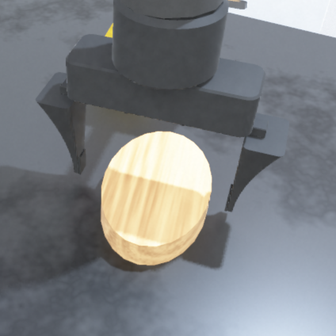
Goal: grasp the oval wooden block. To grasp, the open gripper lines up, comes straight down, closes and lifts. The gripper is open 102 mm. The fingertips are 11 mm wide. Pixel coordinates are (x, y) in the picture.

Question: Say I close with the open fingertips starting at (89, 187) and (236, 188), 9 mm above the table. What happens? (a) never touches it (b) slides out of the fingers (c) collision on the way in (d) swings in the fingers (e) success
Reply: e
